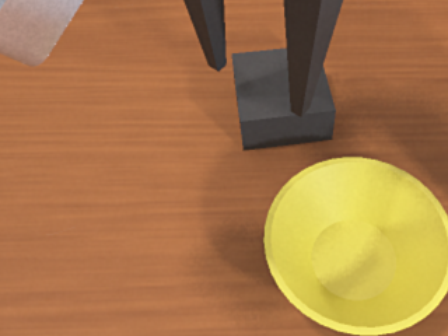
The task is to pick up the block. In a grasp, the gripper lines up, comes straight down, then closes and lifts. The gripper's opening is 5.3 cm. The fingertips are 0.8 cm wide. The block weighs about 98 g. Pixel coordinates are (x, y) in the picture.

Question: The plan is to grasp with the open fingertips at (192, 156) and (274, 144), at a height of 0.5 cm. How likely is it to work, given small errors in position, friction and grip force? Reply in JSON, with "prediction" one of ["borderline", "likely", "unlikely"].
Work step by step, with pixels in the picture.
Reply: Way in: a finger hits the block at (281, 116).
Answer: {"prediction": "unlikely"}
